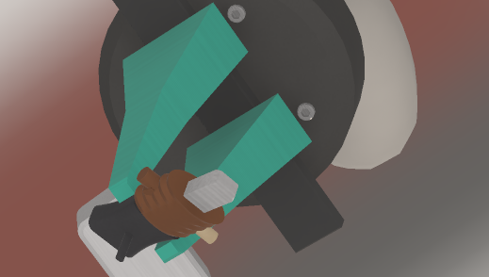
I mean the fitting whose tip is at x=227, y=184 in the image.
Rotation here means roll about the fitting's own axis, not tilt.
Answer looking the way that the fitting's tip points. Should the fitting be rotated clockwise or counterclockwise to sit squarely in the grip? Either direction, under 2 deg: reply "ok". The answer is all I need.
counterclockwise
